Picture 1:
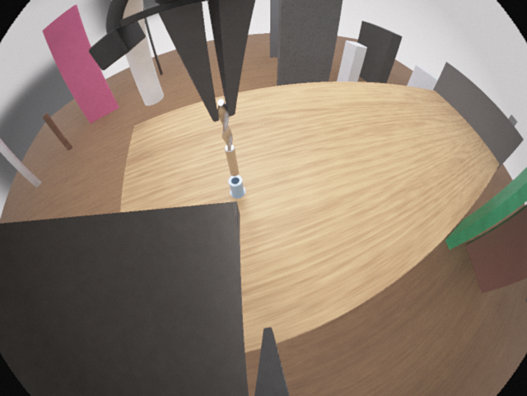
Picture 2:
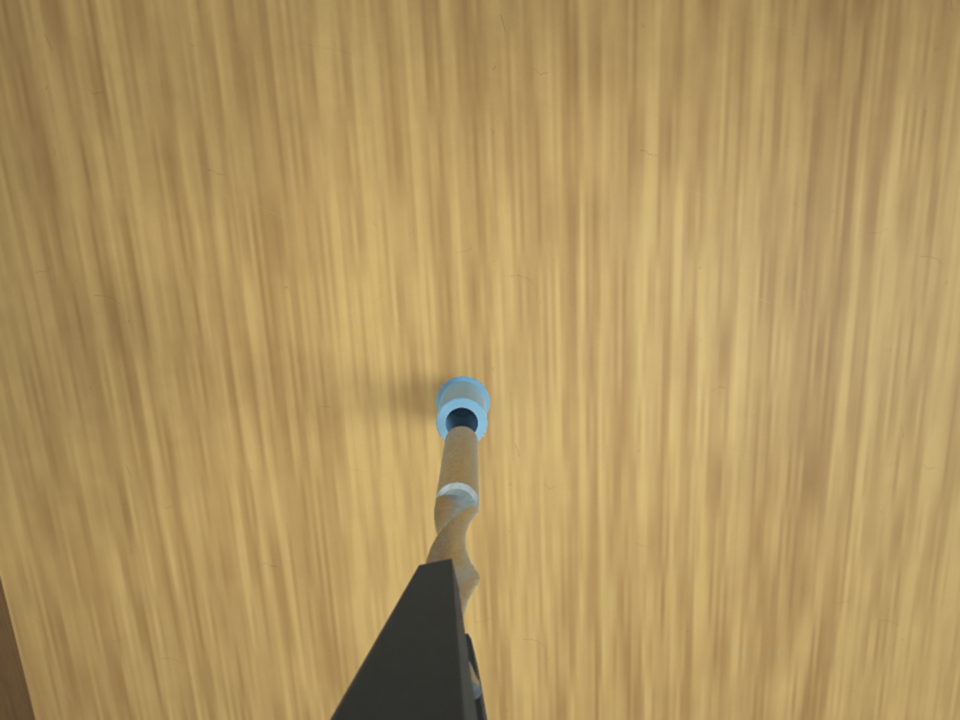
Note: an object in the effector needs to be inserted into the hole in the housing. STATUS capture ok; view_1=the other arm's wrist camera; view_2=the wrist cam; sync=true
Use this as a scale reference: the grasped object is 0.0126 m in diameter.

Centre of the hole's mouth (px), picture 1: (235, 180)
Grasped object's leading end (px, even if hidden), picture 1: (234, 173)
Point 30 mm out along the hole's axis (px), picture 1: (232, 168)
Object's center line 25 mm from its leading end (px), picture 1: (232, 162)
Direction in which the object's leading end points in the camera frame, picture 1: [0.01, 0.50, 0.87]
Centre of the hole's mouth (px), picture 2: (461, 423)
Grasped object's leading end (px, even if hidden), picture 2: (461, 440)
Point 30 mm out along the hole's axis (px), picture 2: (460, 449)
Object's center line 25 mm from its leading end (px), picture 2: (459, 466)
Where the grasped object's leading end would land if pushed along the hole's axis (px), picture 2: (462, 427)
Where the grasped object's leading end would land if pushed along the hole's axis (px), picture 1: (236, 180)

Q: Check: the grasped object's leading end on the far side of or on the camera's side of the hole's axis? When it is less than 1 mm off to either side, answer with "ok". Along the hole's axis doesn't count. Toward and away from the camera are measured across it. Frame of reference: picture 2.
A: Far side

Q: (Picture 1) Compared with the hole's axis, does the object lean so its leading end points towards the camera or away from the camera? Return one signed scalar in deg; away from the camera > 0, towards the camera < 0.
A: 0

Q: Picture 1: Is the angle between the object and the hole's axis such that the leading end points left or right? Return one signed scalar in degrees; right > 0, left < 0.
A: 0
